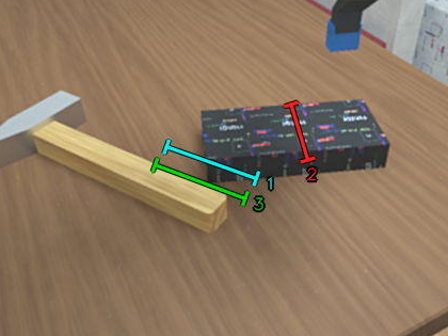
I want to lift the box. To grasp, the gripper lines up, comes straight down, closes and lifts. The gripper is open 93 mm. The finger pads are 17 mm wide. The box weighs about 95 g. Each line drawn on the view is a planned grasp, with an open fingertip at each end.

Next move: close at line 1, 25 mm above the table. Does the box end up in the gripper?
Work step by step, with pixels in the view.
Open fingertips: (166, 146) and (256, 178)
Way in: clear.
The fingers overlap it by 3 mm from their tips.
They meet a corner or a slope.
That's too steep for friction to hold.
Answer: No.
